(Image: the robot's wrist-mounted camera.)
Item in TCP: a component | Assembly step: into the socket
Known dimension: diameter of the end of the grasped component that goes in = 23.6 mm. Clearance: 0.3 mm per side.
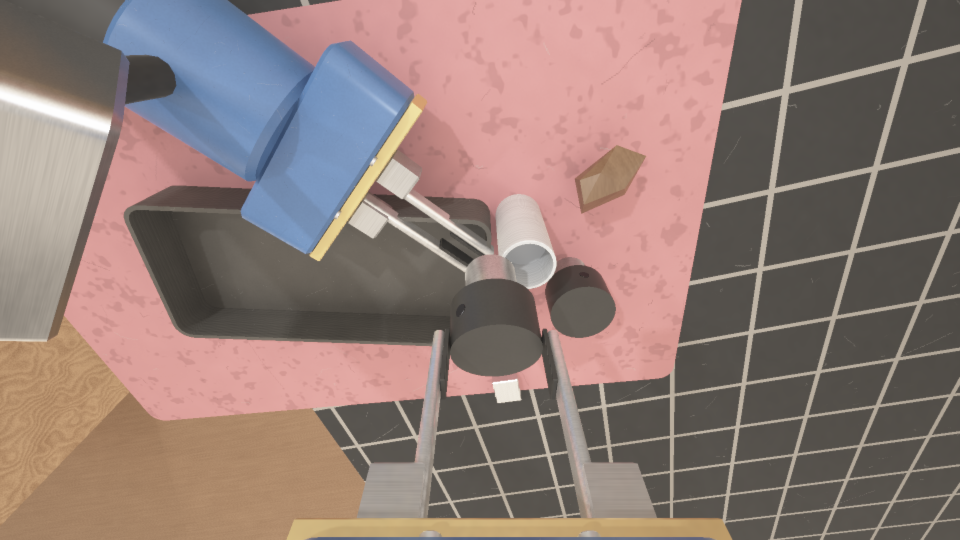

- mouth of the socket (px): (528, 266)
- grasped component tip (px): (489, 271)
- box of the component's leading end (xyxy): [466, 254, 513, 287]
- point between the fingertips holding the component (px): (495, 337)
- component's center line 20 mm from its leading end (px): (492, 304)
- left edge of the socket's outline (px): (502, 269)
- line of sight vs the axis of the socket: 31.8°
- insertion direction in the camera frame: [0.00, -0.52, 0.85]
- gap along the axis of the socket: 4 mm
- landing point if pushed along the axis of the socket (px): (489, 267)
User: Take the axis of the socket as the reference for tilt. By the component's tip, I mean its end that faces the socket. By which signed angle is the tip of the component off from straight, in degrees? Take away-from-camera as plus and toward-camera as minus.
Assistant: -13.7°
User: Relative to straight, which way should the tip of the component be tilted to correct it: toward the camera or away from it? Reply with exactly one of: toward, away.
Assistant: away
